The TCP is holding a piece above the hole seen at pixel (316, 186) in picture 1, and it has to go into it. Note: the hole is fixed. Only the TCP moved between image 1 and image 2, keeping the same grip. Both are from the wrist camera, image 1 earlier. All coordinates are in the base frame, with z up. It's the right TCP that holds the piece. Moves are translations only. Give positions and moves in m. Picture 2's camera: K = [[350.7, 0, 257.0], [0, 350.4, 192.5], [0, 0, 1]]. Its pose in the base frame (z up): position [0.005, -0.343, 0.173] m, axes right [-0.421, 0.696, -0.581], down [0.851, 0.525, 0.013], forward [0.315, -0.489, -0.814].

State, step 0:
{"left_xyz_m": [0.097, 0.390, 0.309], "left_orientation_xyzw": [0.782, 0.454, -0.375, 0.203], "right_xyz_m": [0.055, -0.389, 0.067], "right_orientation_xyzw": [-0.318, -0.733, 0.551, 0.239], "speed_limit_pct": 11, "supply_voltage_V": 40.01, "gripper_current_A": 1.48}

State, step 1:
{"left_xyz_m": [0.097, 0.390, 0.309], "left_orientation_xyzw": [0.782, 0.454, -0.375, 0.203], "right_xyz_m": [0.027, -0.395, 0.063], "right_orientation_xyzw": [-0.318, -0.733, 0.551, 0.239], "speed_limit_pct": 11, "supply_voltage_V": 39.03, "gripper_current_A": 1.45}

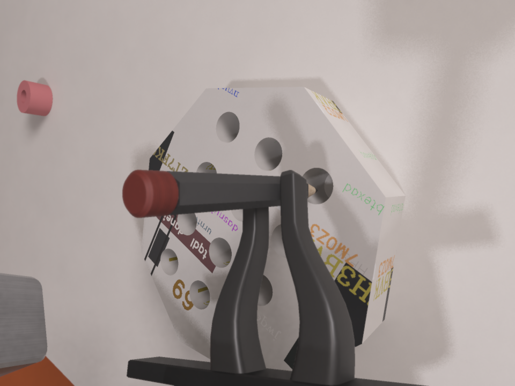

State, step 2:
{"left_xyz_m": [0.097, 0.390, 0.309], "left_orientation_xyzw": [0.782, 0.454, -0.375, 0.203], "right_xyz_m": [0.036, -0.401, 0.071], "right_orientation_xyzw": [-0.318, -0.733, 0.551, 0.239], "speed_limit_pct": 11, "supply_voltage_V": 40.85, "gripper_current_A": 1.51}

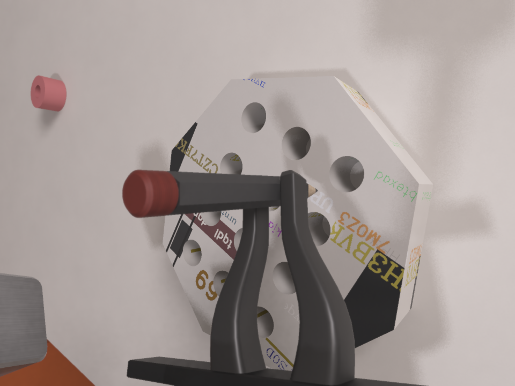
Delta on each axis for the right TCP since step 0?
[-0.019, -0.012, 0.004]

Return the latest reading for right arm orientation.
[-0.318, -0.733, 0.551, 0.239]

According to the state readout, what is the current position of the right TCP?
[0.036, -0.401, 0.071]

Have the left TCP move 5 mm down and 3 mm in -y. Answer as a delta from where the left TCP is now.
[0.000, -0.003, -0.005]
